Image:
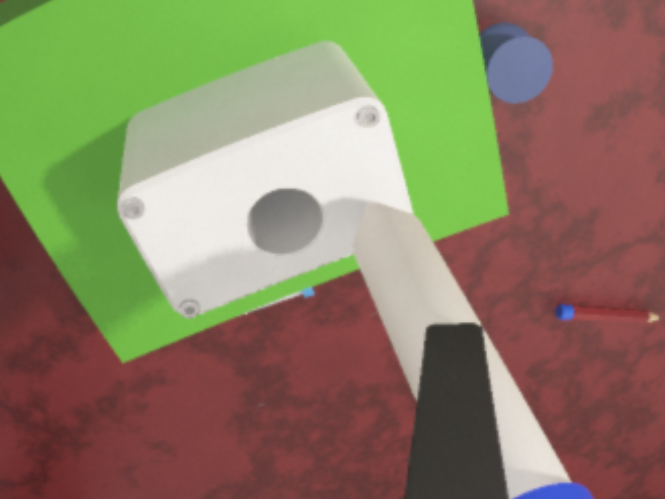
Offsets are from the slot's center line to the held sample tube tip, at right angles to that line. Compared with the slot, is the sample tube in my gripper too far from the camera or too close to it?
It's too far from the camera.
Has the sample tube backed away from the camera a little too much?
Yes
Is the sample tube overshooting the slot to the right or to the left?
right
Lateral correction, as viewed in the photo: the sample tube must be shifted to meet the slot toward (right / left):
Left
